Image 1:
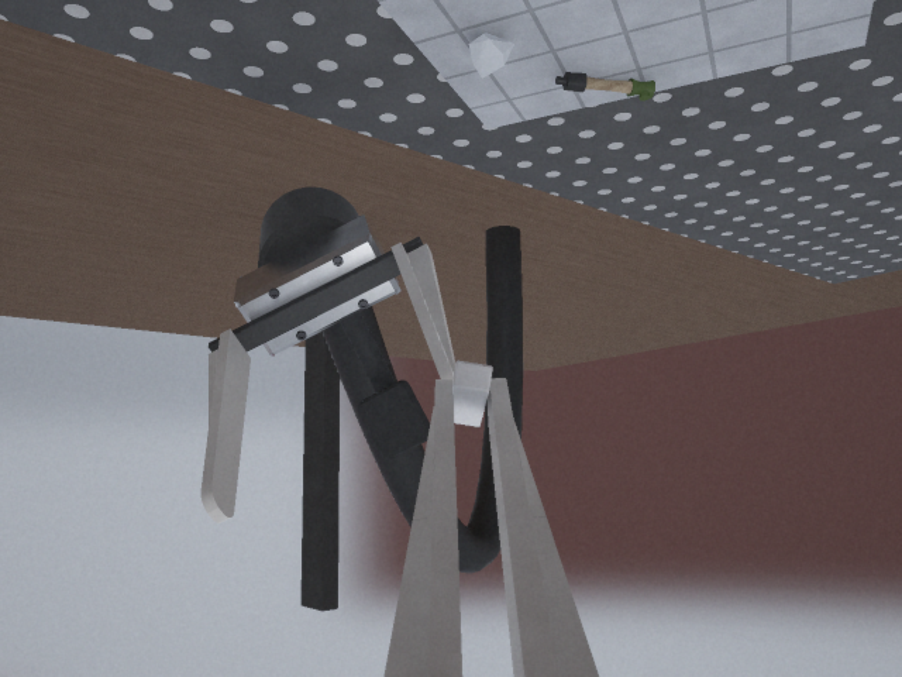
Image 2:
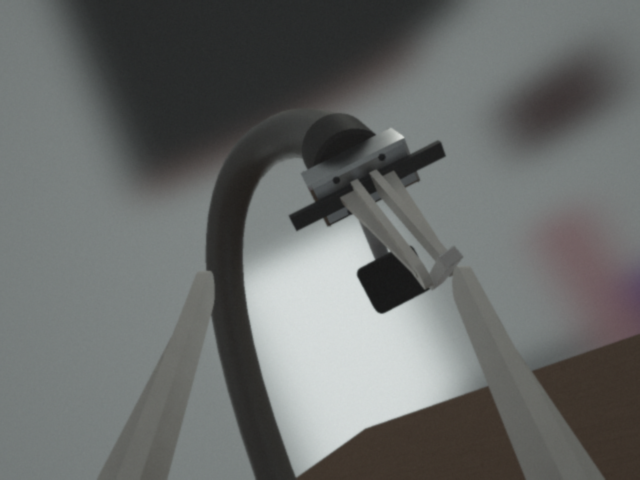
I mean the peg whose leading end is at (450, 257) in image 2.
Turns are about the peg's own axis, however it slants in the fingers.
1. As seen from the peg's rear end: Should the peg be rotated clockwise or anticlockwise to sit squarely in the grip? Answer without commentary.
Anticlockwise
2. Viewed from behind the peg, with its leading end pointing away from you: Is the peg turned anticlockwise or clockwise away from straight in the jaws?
Clockwise
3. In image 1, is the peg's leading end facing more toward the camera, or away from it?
Away
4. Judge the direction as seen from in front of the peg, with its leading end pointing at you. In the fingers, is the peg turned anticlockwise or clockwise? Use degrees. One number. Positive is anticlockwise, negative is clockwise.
10
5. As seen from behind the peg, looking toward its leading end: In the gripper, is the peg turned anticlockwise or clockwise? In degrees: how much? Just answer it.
Clockwise, 10°
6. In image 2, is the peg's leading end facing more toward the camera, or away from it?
Toward
